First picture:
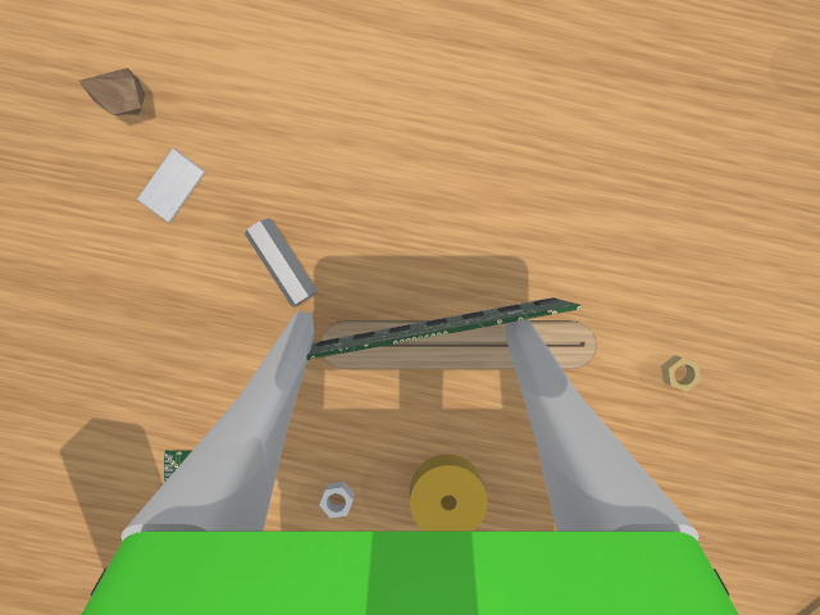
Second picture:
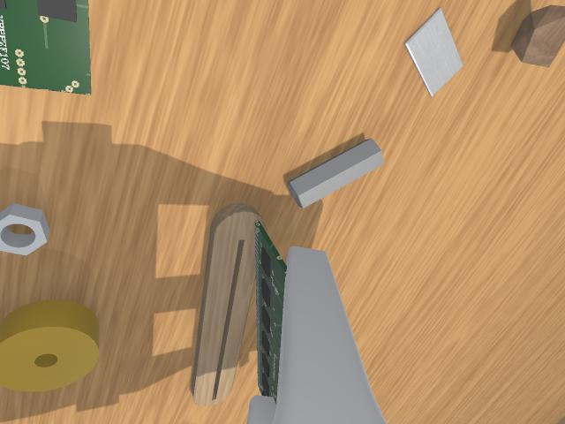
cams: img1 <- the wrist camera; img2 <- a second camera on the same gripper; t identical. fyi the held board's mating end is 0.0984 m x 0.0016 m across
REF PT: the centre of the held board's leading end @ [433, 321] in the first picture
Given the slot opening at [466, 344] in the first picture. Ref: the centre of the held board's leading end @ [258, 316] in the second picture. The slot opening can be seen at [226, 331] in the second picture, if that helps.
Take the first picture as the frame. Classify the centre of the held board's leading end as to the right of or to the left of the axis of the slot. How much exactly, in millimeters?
left, 14.2 mm
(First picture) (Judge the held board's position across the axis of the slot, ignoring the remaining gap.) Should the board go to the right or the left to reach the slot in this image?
The right
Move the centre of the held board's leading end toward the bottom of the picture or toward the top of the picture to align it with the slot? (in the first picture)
down
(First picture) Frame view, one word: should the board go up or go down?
down
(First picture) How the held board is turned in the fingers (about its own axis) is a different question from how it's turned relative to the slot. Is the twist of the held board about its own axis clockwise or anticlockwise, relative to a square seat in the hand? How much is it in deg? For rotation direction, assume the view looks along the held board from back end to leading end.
anticlockwise, 11 degrees
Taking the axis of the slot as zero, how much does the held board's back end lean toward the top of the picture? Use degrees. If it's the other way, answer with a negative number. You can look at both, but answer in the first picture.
0
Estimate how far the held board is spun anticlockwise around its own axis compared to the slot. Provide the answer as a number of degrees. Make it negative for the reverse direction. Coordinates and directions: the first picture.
+11
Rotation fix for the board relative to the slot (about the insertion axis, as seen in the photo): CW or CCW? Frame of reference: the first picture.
CW
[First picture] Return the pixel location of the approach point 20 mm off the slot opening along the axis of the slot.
[472, 352]
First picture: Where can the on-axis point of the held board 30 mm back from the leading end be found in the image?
[437, 331]
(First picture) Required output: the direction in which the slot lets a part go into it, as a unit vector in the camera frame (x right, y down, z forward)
[0.00, -0.09, 1.00]
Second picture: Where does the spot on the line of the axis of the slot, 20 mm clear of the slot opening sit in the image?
[238, 370]
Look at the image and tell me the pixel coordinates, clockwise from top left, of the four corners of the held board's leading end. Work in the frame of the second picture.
[254, 226], [258, 225], [260, 380], [257, 381]
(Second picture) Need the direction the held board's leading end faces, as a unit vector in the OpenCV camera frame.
[-0.37, -0.52, 0.77]
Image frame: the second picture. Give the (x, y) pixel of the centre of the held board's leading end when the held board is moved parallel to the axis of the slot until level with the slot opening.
[253, 305]
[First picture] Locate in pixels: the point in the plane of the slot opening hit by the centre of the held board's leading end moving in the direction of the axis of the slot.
[432, 319]
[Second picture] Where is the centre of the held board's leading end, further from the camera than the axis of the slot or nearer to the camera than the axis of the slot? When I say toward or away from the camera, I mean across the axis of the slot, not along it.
nearer
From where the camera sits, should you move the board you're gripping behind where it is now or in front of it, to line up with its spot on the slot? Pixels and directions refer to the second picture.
Behind
